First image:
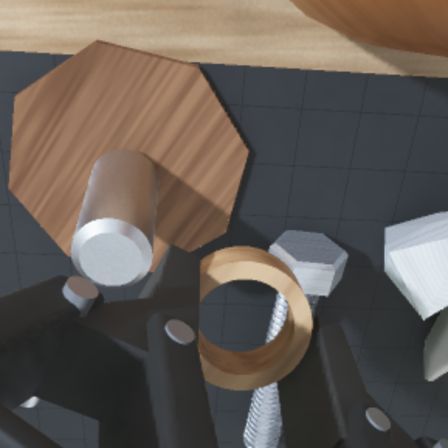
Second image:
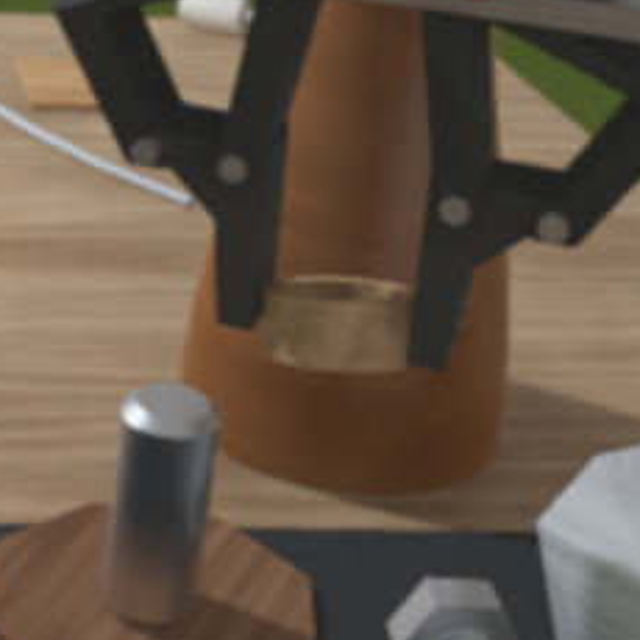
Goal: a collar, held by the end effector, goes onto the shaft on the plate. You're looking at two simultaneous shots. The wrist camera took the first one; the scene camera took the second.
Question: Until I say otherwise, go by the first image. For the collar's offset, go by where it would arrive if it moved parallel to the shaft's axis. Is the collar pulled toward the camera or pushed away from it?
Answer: pushed
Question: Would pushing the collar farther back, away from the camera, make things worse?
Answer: Yes
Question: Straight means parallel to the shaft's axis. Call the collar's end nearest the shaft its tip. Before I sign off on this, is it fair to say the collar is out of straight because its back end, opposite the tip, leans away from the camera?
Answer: No
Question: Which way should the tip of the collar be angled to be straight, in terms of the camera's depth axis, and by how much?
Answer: Toward the camera, 16°
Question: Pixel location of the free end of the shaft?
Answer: [111, 259]
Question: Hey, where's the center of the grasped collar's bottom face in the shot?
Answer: [240, 308]
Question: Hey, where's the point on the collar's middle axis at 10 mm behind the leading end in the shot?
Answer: [243, 325]
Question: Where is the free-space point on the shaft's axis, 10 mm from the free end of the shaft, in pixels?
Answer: [106, 286]
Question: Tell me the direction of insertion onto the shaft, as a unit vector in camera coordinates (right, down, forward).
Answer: [-0.05, -0.60, 0.80]
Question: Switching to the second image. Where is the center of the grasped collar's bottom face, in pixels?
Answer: [338, 356]
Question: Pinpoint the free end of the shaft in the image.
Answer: [172, 401]
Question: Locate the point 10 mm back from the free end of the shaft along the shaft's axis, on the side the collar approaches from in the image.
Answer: [178, 348]
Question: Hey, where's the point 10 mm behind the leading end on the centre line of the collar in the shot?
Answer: [339, 297]
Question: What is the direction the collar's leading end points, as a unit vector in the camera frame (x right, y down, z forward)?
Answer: [-0.03, 1.00, 0.01]
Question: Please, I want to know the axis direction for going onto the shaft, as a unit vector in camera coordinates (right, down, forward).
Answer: [-0.09, 0.96, 0.28]
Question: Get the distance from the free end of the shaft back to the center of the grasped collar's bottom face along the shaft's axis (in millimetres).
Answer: 11.1
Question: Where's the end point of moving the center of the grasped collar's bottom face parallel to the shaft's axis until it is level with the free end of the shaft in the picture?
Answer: [329, 415]
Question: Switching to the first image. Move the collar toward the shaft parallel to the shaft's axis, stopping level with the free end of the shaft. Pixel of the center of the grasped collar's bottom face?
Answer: [237, 277]
